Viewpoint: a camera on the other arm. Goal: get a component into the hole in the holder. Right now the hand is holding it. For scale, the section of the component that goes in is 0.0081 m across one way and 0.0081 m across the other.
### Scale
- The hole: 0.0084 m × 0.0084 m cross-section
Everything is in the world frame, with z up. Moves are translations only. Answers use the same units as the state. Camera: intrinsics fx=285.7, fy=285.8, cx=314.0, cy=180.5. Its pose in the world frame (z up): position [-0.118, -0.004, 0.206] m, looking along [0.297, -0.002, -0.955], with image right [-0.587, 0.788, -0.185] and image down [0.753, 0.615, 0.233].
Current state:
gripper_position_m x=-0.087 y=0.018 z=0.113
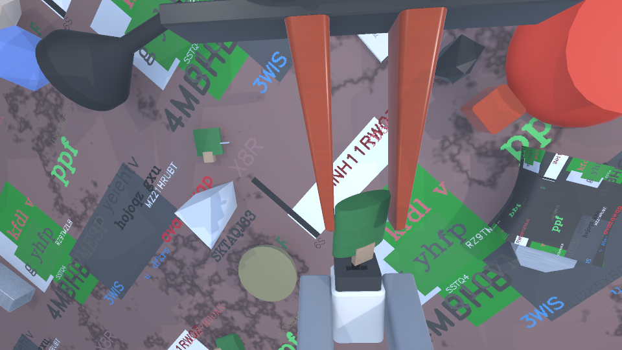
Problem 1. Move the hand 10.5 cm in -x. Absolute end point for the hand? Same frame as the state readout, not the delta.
x=-0.192 y=0.018 z=0.113
